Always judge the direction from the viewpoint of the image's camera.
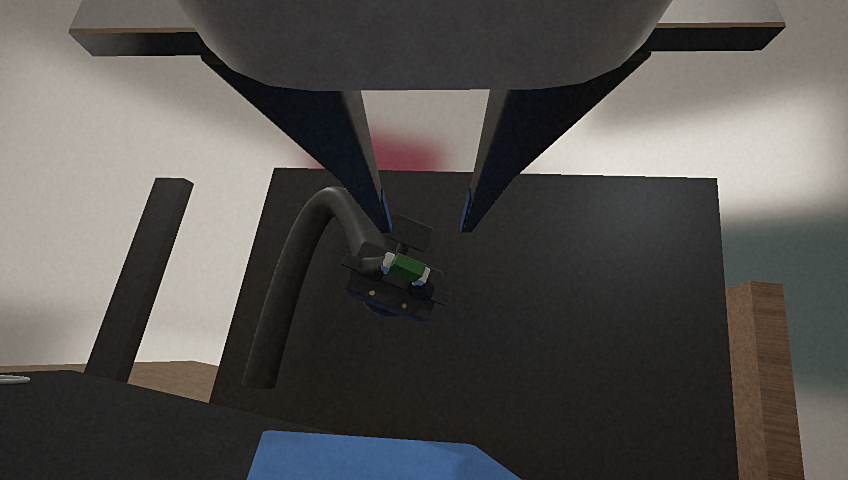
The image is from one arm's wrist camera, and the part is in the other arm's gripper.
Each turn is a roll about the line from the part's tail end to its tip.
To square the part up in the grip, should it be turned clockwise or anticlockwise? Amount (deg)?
Anticlockwise, 1.2°

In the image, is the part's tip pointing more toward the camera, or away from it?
Toward
